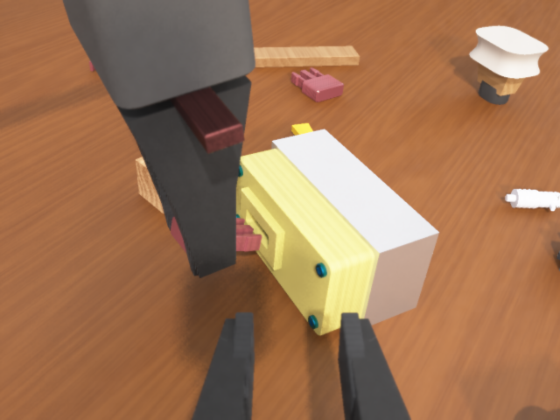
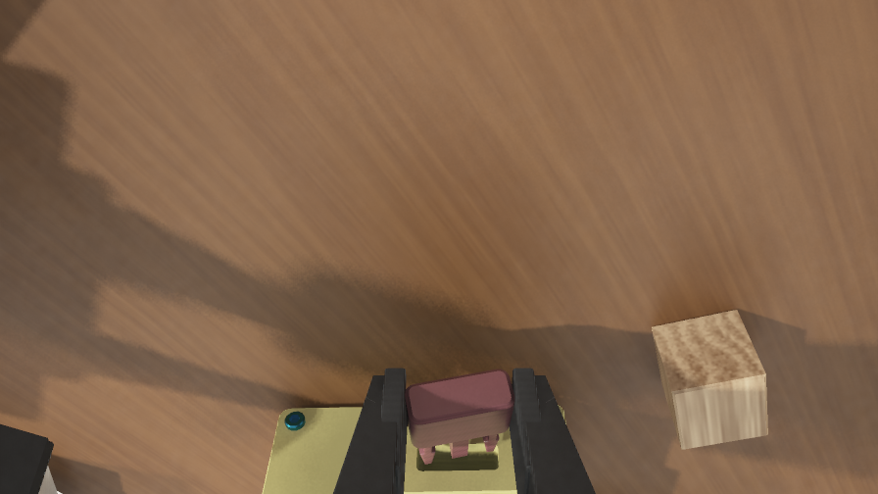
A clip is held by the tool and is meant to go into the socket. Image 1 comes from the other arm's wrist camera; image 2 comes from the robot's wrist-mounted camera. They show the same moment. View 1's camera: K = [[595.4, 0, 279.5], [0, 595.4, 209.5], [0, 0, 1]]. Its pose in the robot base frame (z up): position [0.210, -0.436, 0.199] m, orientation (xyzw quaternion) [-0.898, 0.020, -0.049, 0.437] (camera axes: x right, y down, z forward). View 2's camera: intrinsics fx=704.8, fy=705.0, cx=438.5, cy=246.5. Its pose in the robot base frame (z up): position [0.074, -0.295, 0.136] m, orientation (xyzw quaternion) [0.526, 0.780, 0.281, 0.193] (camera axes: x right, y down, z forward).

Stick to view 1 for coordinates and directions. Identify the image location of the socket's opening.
(257, 228)
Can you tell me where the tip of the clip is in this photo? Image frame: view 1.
(250, 233)
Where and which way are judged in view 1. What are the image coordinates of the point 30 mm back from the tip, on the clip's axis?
(190, 235)
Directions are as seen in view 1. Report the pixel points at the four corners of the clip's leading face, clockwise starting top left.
(242, 217), (262, 235), (259, 250), (240, 231)
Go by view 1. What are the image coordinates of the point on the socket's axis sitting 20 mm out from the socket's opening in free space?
(216, 240)
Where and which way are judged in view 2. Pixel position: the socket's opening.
(457, 457)
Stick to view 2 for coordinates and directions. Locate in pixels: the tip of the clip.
(456, 444)
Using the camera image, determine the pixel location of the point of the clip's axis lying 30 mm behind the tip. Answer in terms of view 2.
(459, 401)
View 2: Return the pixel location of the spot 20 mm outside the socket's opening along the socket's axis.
(455, 412)
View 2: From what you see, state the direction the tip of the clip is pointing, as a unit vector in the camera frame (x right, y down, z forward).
[0.00, 0.57, 0.82]
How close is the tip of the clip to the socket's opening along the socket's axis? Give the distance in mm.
3.1 mm
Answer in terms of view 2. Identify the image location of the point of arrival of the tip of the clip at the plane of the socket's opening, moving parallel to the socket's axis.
(457, 451)
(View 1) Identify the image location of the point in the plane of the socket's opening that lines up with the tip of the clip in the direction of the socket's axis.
(256, 232)
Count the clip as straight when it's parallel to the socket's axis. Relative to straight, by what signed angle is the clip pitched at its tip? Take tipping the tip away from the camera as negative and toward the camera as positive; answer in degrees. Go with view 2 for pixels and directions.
-15.3°
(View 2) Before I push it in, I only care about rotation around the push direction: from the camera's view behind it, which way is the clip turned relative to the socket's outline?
Counterclockwise
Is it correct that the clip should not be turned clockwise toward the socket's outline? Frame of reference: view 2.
No
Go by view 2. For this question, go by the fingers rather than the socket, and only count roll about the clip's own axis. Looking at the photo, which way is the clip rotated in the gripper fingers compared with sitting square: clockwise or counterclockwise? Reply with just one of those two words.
counterclockwise
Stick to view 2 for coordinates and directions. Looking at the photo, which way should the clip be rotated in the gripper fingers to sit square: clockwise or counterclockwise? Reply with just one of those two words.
clockwise
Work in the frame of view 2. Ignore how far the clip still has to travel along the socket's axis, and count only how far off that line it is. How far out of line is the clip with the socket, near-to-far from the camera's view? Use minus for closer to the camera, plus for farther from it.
+1.9 mm
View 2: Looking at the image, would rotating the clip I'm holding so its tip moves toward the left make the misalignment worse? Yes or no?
Yes
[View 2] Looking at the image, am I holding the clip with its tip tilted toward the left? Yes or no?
Yes
